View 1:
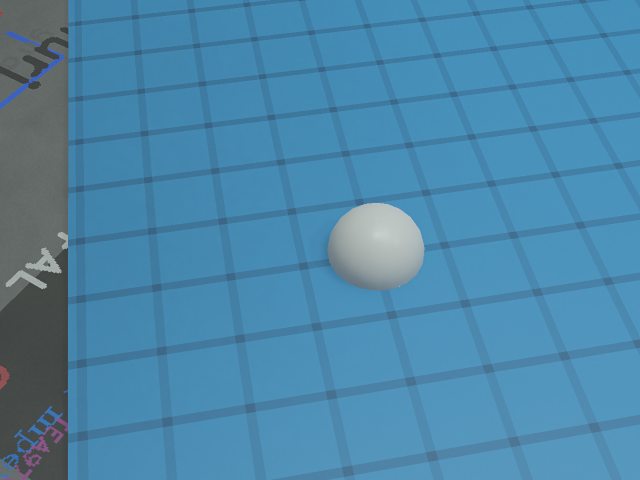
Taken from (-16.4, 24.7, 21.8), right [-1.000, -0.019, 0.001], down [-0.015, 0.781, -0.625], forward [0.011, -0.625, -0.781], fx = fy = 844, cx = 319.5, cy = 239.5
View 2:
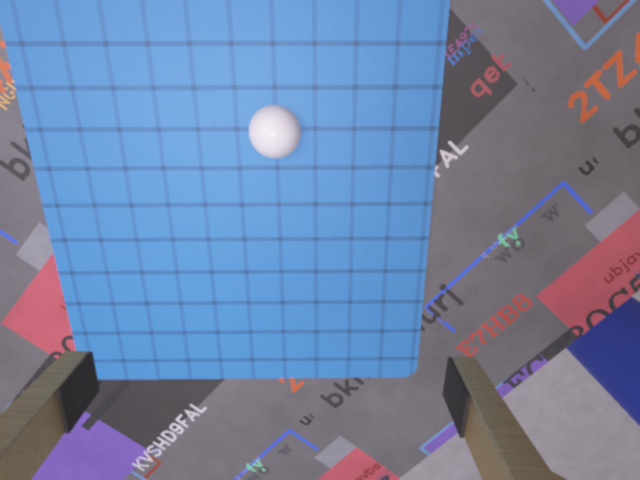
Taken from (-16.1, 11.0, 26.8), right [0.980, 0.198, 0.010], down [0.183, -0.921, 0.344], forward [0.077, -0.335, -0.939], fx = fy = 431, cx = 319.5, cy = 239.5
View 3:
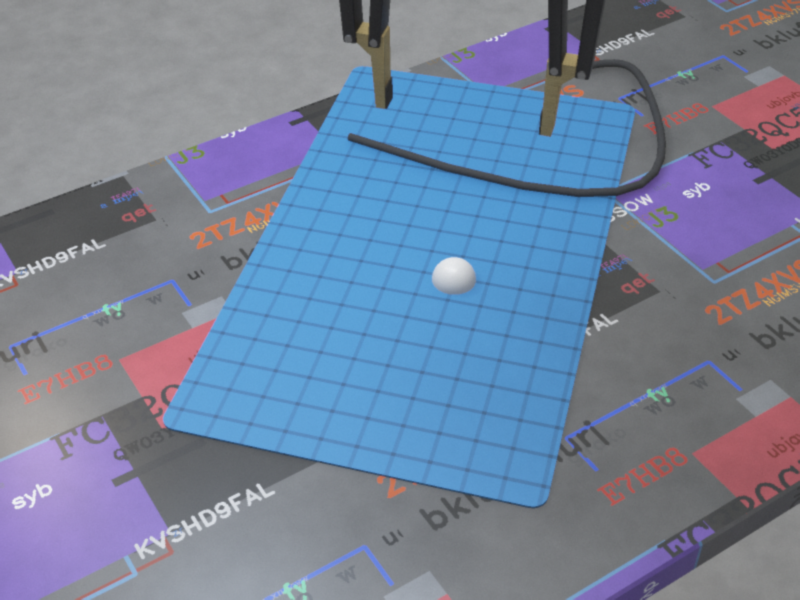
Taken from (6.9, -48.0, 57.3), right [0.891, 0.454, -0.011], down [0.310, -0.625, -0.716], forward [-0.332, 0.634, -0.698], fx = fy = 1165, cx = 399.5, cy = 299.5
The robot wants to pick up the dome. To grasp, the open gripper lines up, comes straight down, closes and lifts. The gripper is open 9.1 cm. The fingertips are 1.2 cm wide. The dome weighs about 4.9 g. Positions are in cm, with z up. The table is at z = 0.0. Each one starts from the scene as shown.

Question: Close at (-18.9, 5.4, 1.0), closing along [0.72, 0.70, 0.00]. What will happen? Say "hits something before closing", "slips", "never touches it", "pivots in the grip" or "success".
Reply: slips

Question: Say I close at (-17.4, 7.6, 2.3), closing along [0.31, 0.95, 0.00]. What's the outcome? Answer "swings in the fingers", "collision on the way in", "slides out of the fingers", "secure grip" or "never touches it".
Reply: never touches it

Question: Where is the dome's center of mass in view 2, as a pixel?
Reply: (274, 132)
